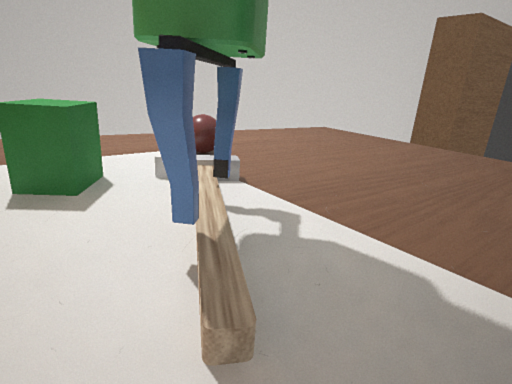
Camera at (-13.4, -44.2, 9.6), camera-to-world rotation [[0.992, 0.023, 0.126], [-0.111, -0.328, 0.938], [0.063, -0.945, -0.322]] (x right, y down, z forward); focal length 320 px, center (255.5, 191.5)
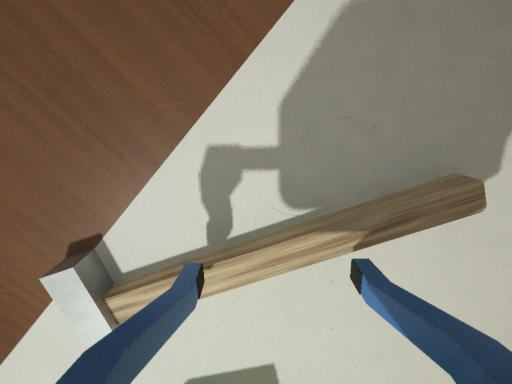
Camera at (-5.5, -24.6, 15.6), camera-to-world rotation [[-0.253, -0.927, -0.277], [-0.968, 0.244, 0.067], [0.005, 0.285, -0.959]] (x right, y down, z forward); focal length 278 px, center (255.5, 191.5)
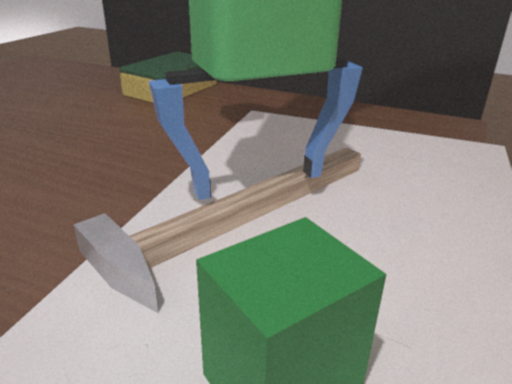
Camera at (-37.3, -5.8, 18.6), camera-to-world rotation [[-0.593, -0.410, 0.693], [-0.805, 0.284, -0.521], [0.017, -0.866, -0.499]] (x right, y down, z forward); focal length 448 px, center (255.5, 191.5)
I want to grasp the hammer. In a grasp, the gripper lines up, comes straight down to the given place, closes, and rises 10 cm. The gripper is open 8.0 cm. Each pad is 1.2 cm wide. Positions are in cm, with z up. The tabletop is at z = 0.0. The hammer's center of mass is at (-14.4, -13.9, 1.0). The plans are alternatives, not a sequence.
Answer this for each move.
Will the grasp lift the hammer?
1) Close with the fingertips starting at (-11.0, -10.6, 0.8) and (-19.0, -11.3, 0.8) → No.
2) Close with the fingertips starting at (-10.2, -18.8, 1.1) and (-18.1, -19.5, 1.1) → Yes.
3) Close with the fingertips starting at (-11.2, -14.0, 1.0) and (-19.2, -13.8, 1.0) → Yes.
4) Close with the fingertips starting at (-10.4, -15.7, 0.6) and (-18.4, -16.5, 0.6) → Yes.
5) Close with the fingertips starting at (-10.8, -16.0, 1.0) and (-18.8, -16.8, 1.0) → Yes.
